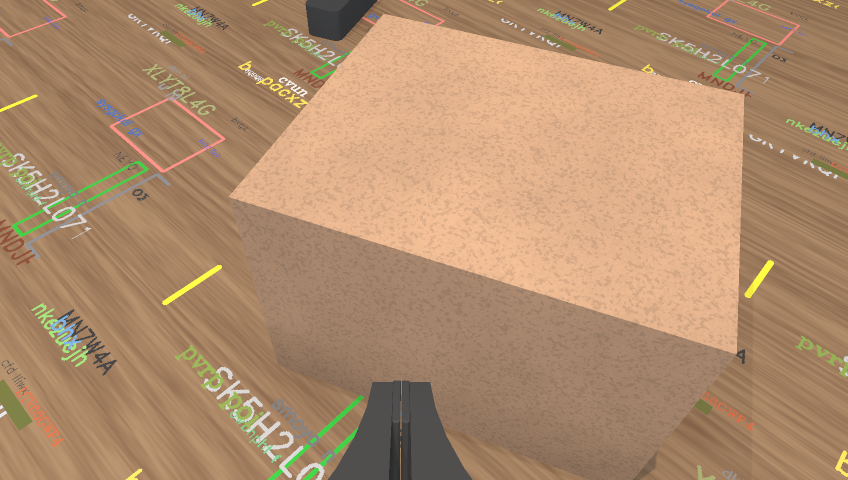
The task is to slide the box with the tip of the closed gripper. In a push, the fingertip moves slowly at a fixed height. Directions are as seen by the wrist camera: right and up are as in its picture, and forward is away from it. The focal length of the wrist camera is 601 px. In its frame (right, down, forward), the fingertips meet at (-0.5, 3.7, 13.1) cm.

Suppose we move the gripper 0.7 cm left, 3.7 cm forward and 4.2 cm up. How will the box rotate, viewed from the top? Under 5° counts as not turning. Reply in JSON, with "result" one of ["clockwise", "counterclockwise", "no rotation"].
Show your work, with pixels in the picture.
The push goes from (401, 409) to (381, 220).
In the picture, it goes mostly up.
The center of mass is at (496, 238). Projected to the push's height, it's at (508, 173).
The push's line passes left of the center of mass.
Pushing up, left of the center of mass, turns it clockwise.
Answer: {"result": "clockwise"}

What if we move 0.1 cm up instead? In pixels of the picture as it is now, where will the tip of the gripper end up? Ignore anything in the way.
(401, 404)

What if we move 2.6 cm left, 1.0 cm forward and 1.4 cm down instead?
(290, 458)

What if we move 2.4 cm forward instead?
(404, 383)

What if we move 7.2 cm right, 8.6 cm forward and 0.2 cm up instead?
(608, 335)
